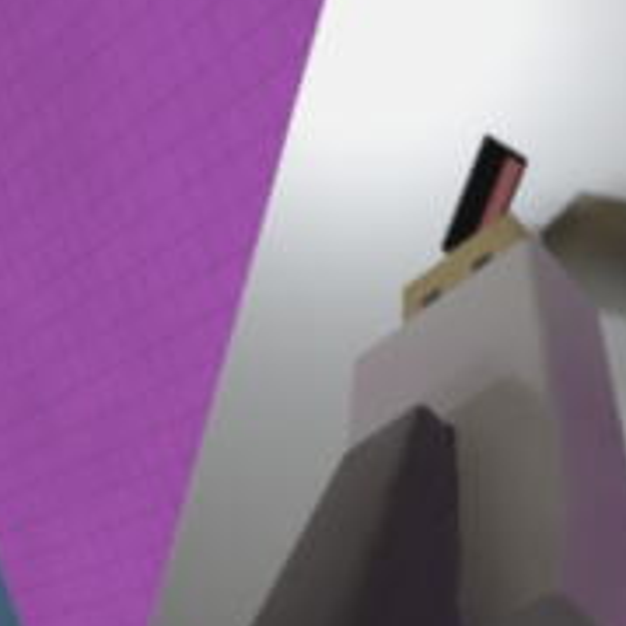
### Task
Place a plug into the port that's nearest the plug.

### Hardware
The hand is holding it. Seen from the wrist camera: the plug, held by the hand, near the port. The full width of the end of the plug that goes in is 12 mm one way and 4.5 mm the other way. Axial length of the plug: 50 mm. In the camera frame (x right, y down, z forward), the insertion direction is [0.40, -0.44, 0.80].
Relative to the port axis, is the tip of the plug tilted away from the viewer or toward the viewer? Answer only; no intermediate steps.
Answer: Away
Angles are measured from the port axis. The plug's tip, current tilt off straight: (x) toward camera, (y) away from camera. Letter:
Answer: y
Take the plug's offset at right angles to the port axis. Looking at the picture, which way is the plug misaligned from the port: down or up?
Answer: Down
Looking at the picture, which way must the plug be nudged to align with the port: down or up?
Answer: Up
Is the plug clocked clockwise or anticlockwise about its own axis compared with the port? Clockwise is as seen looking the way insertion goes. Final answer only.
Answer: Clockwise
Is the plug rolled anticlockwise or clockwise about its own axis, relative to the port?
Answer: Clockwise
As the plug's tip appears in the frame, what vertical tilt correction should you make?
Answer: Tip tilted down
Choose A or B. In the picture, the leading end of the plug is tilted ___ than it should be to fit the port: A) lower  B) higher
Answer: B
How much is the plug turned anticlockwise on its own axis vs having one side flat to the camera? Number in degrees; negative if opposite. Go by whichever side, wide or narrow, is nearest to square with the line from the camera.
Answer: 36
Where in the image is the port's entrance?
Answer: [483, 205]
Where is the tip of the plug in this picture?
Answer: [471, 267]
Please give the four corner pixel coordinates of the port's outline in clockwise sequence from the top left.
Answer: [484, 129], [531, 158], [482, 277], [438, 249]
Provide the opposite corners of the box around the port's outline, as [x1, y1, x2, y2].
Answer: [438, 129, 531, 277]
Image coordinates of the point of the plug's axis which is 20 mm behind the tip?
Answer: [478, 393]
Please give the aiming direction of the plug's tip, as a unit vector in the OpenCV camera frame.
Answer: [-0.09, -0.62, 0.78]
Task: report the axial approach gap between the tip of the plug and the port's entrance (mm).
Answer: 6.6
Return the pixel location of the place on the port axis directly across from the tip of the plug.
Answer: [447, 224]
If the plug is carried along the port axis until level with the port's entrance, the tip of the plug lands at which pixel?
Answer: [506, 246]
